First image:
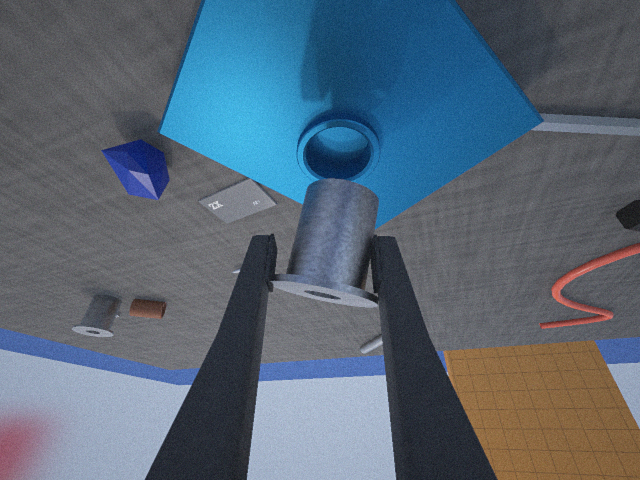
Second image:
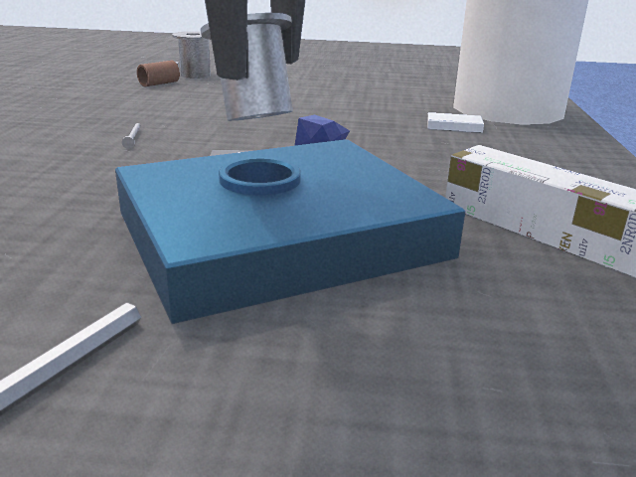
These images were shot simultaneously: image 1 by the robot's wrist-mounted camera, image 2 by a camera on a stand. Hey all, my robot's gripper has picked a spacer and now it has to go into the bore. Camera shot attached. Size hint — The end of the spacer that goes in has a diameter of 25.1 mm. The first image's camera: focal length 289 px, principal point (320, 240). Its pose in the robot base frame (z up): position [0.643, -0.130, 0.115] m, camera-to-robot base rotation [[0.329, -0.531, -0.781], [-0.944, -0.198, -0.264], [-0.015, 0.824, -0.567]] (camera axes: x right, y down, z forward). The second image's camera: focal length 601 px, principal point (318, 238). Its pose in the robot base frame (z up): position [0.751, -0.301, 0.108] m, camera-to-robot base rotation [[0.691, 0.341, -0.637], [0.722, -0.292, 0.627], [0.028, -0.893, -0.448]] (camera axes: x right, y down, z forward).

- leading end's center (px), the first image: (342, 198)
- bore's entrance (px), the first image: (338, 157)
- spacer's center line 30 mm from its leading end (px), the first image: (324, 283)
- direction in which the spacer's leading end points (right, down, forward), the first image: [0.20, -0.93, 0.29]
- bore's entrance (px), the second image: (260, 170)
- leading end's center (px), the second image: (260, 116)
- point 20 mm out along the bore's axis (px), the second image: (259, 120)
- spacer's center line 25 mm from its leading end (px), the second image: (249, 48)
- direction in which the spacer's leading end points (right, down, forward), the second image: [0.14, 0.98, 0.15]
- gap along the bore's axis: 22.2 mm
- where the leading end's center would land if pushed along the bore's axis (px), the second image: (261, 171)
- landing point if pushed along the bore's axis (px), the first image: (340, 155)

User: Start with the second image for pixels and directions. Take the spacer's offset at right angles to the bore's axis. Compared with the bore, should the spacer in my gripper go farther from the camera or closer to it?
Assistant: It should go farther from the camera.

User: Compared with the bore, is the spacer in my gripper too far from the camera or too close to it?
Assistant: It's too close to the camera.

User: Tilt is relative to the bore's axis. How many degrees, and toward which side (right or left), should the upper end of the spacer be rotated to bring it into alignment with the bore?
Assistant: 8° to the right

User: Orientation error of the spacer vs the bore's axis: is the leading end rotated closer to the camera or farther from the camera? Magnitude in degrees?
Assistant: closer, 18°

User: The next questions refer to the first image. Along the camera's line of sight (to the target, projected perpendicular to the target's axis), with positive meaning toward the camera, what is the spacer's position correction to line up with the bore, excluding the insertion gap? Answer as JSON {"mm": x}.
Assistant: {"mm": -0.9}

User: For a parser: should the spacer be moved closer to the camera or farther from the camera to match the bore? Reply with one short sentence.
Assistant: It should be moved farther from the camera.

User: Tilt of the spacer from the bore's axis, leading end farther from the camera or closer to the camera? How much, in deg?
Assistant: closer, 16°

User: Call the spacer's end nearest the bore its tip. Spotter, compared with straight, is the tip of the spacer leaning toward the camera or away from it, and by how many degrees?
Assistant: Toward the camera, 16°
